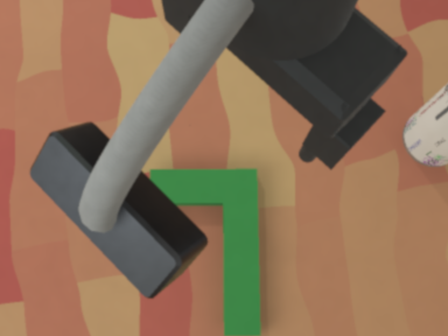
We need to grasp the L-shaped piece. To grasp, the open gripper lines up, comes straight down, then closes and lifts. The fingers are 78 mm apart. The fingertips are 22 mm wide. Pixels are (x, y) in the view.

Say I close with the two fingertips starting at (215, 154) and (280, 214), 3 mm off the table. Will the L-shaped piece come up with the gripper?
No.
